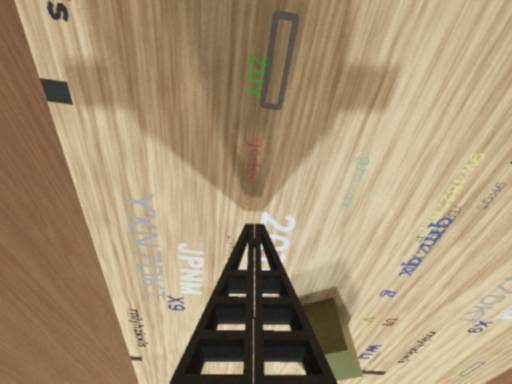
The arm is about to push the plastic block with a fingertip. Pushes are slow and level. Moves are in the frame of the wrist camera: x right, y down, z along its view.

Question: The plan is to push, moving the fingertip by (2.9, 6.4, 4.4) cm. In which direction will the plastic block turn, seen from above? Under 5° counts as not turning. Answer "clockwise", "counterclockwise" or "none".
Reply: counterclockwise
